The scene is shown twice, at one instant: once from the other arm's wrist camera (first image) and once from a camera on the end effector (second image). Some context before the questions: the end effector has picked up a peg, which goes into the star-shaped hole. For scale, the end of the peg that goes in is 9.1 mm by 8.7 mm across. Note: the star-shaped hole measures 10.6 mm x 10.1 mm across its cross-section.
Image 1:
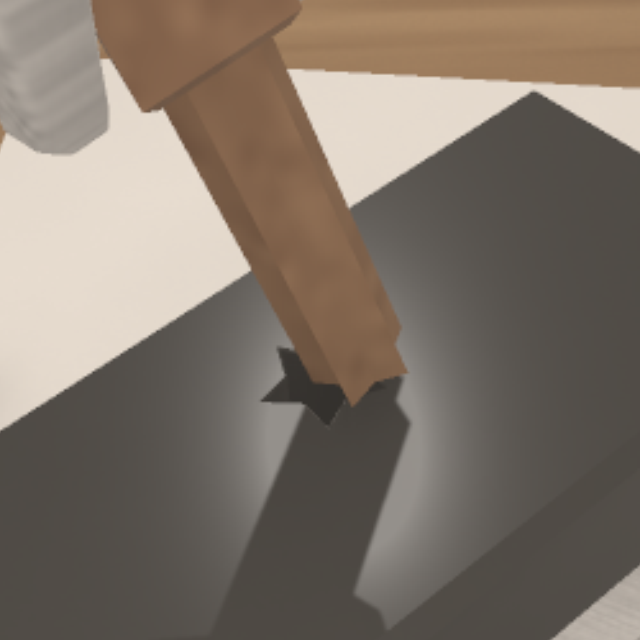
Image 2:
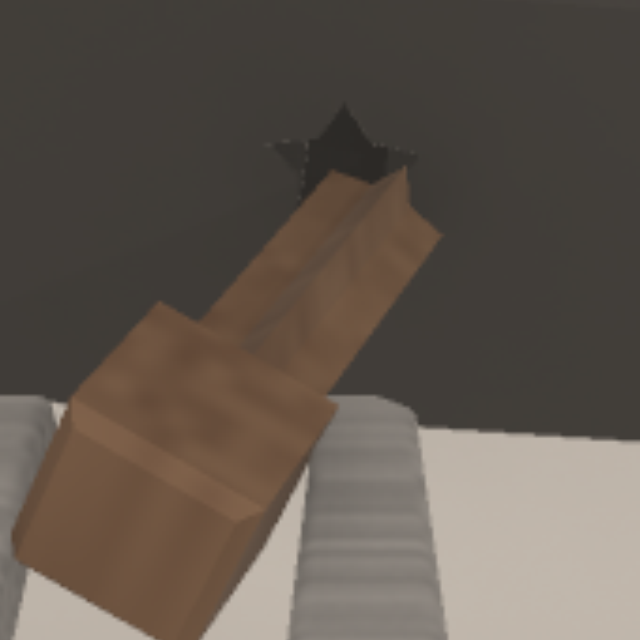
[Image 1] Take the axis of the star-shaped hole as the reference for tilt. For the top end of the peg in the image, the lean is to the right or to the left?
left
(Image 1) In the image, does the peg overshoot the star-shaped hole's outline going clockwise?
Yes.
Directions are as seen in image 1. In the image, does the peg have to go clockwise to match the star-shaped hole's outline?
No.
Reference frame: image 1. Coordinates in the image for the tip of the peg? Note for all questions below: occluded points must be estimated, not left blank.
(363, 364)
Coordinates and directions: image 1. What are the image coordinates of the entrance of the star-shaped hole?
(321, 379)
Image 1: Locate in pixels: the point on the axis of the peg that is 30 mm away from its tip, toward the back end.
(207, 47)
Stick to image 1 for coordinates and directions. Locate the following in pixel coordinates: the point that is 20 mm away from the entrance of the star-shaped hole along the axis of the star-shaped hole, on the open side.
(303, 172)
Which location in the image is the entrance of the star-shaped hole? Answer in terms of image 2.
(343, 171)
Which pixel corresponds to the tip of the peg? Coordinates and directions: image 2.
(379, 218)
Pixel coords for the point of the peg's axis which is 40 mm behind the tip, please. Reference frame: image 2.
(161, 493)
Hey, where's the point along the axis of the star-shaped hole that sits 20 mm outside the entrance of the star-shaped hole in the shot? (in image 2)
(319, 351)
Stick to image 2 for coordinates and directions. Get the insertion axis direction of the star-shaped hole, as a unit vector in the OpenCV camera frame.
[-0.01, -0.69, 0.72]
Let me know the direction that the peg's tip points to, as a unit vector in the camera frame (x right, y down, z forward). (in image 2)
[0.23, -0.50, 0.83]
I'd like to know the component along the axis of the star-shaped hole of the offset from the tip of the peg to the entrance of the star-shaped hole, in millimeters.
2 mm
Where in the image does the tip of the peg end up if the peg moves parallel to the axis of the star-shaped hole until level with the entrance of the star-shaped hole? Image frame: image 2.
(380, 204)
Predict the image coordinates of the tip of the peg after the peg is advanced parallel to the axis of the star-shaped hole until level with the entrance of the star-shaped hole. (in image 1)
(364, 379)
